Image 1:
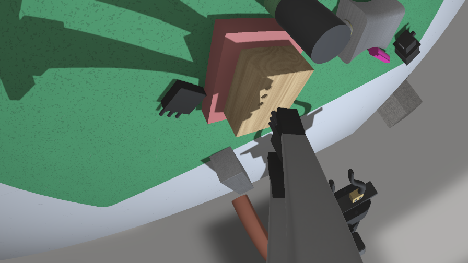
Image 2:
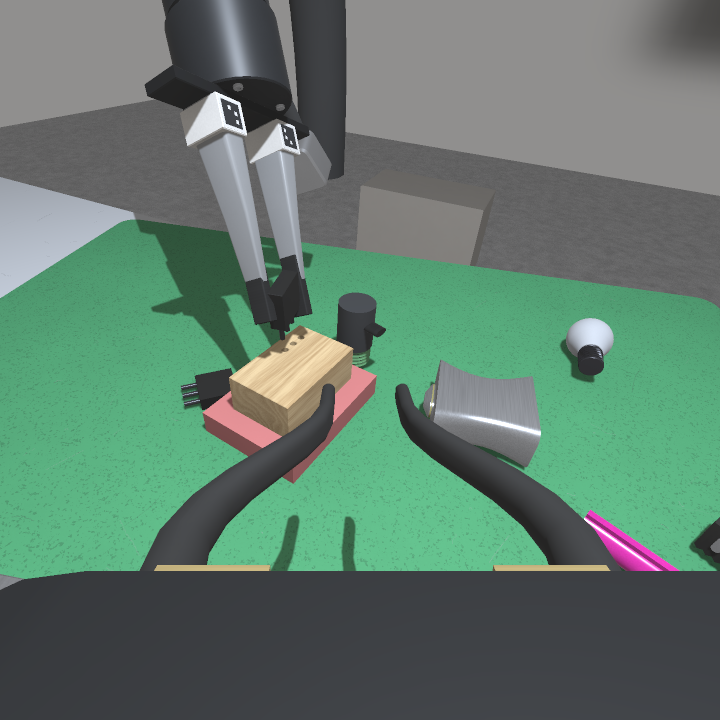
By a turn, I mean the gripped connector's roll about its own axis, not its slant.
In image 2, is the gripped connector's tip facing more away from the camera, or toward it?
Away
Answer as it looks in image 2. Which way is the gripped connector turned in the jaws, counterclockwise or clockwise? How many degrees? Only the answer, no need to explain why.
Counterclockwise, 19 deg
